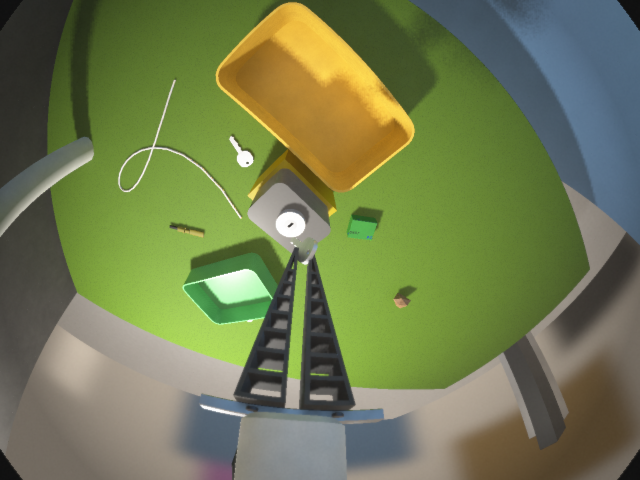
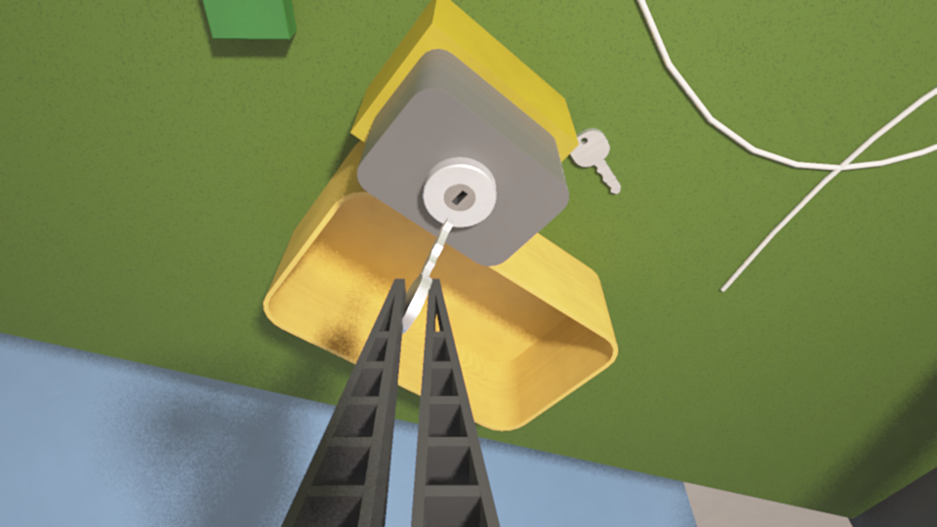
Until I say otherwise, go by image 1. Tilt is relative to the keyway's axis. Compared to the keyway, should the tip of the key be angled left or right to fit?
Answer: Right.

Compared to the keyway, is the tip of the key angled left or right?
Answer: Left.

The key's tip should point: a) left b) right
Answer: b

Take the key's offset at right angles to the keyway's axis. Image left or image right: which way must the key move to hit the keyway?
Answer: Image left

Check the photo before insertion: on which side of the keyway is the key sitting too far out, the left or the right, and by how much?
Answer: The right, 3.1 mm

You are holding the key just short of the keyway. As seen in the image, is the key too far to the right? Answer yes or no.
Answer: Yes

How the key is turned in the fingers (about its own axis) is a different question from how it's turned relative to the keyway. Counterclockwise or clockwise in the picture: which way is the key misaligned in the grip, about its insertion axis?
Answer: clockwise

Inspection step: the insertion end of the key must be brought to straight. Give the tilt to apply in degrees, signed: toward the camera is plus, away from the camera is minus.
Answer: 24°

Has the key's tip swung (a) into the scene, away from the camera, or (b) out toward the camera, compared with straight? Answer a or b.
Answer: a

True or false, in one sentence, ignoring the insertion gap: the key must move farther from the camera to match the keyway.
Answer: False, it must not move farther from the camera.

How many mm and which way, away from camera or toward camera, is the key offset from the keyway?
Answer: 2.8 mm away from the camera.

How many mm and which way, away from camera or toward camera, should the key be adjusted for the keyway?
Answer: 2.8 mm toward the camera.

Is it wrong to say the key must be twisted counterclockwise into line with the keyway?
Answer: Yes

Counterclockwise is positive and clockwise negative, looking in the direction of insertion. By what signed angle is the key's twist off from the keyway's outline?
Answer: +11°
